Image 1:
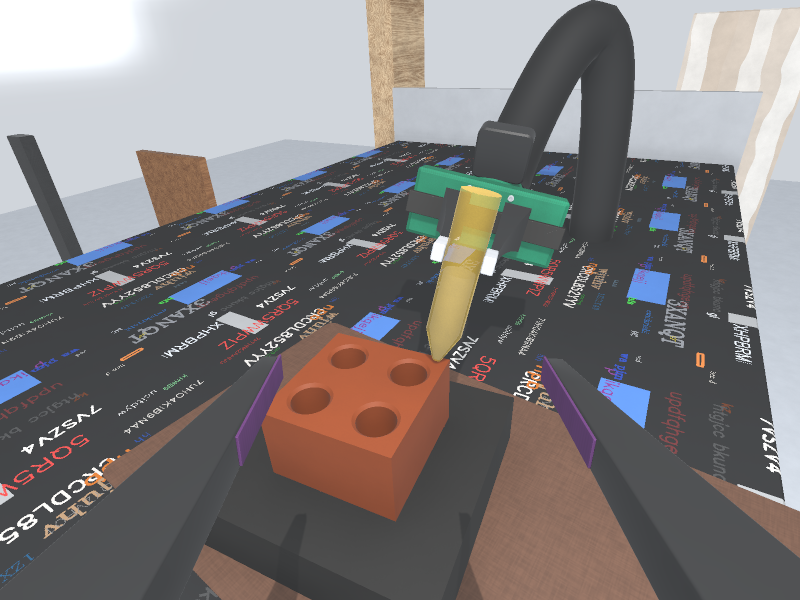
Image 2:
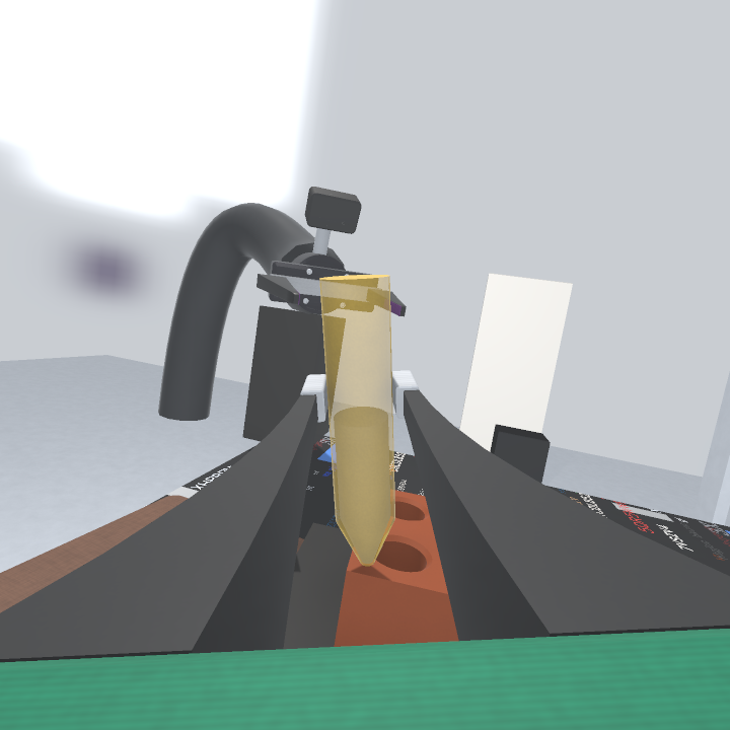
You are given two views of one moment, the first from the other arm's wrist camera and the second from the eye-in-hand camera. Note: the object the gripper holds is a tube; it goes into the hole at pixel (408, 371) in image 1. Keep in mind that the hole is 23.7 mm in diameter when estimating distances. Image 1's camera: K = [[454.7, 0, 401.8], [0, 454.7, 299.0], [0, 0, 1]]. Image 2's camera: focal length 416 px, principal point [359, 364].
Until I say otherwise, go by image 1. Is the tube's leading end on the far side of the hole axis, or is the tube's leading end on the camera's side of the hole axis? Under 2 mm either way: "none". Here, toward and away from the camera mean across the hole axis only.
Far side
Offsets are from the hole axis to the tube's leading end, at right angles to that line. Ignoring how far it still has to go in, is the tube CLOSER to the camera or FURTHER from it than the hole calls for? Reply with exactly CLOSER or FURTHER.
FURTHER
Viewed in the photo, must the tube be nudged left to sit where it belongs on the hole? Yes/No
Yes
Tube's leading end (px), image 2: [367, 561]
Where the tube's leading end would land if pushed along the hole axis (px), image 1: [436, 361]
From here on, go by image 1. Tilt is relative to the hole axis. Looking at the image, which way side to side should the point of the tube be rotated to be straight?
Right
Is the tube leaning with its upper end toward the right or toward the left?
Its upper end is leaning toward the right.
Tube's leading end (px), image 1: [436, 358]
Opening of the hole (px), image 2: [400, 552]
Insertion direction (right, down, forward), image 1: [0.04, 0.87, 0.49]
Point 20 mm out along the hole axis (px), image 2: [407, 508]
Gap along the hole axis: 2 mm
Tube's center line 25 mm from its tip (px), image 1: [445, 325]
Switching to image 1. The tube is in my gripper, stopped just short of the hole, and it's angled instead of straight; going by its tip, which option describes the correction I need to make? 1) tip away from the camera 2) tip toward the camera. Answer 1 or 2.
1
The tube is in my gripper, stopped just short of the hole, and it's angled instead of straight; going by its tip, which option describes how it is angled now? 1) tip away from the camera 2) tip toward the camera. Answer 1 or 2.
2
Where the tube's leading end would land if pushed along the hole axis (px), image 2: [366, 566]
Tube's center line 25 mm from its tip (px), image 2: [364, 505]
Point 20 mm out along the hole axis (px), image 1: [407, 346]
